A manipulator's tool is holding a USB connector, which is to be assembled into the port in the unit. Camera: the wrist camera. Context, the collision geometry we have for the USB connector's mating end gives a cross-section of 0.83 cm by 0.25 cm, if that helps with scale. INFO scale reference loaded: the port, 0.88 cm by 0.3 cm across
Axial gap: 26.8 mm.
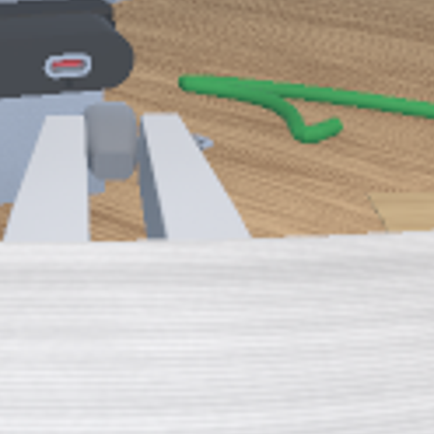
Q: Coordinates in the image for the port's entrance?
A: (68, 65)

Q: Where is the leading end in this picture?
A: (106, 107)

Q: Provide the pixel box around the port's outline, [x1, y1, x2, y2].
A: [49, 58, 86, 72]

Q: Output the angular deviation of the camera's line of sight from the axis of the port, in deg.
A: 20°

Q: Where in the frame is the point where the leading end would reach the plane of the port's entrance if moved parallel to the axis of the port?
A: (79, 68)

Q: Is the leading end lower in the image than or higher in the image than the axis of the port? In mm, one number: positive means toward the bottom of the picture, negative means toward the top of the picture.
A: 0.8

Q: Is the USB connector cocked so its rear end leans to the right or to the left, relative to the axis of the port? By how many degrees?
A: Left, 11°

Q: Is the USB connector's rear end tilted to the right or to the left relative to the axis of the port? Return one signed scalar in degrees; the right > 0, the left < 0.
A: -11

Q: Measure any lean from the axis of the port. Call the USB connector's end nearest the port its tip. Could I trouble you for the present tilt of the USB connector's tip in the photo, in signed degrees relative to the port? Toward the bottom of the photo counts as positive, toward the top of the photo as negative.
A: -5°
